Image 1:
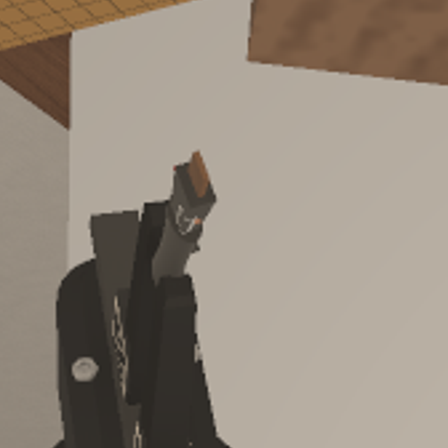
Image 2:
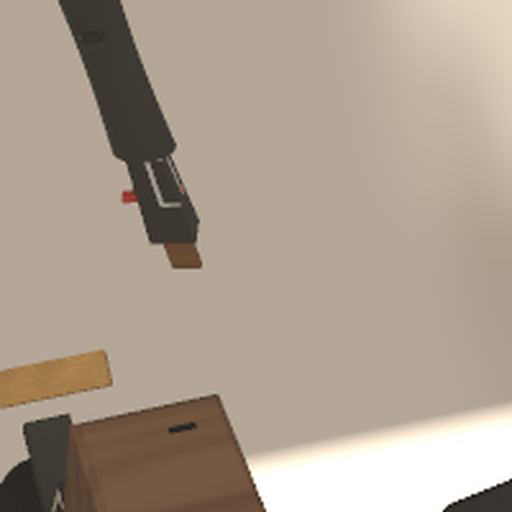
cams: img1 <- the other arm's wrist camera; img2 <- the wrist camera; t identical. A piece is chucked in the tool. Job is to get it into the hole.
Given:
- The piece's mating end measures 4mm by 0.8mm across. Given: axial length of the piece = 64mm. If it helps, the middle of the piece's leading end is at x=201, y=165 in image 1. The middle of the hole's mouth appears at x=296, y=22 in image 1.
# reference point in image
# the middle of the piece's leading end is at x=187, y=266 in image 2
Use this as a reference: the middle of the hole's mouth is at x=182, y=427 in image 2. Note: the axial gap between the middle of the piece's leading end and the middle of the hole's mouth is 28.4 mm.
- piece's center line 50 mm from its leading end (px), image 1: x=172, y=256
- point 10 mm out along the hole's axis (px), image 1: x=284, y=80
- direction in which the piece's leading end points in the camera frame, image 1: [0.24, -0.33, -0.91]
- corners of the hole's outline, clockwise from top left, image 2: x=167, y=427, x=195, y=421, x=197, y=428, x=170, y=434
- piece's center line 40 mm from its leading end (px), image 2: x=113, y=64
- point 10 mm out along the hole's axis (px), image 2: x=190, y=390
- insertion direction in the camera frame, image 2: [-0.04, 0.65, 0.76]
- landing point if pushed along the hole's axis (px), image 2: x=166, y=383
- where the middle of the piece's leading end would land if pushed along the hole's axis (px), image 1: x=223, y=14

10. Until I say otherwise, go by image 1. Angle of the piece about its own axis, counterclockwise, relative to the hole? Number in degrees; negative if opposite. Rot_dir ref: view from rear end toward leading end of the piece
-26

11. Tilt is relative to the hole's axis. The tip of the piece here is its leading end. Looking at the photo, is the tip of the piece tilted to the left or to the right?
To the right.

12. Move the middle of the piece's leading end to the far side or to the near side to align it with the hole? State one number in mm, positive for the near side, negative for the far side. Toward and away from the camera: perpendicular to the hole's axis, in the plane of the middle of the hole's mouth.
-0.6

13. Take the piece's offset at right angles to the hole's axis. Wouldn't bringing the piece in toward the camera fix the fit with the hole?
No

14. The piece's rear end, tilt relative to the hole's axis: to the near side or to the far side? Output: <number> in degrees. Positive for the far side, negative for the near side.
+19

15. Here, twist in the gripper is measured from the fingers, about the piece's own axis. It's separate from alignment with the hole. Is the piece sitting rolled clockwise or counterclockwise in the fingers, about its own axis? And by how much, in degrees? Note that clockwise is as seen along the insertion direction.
clockwise, 11°
